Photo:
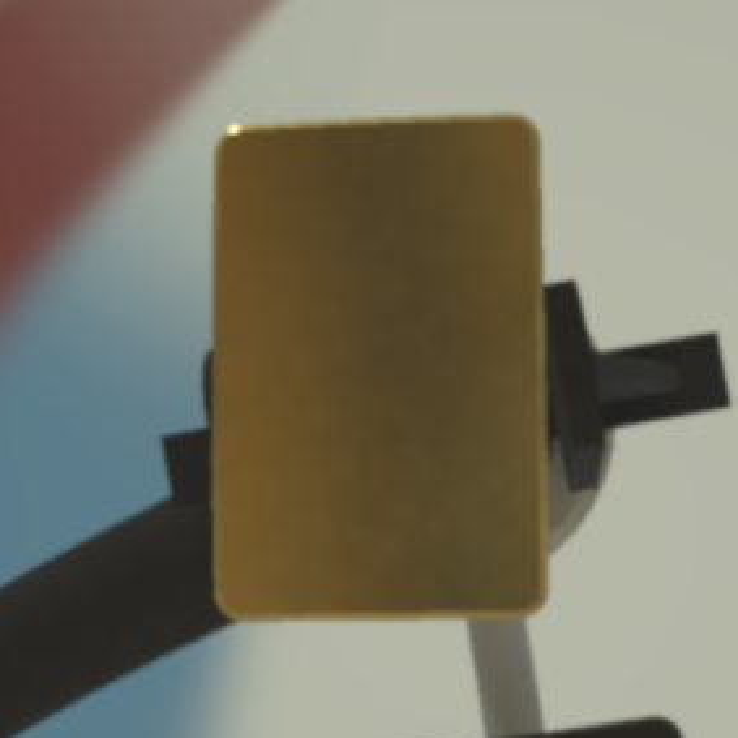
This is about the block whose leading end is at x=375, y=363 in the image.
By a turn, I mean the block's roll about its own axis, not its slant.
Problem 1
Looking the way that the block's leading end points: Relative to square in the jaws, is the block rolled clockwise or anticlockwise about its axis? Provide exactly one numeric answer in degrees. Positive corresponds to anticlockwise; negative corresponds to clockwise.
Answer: 9
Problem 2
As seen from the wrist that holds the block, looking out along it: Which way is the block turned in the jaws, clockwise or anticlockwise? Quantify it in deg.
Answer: anticlockwise, 9 deg
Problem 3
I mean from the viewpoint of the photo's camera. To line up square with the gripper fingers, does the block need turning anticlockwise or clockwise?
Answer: anticlockwise
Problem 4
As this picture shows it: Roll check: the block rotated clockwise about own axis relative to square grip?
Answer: yes
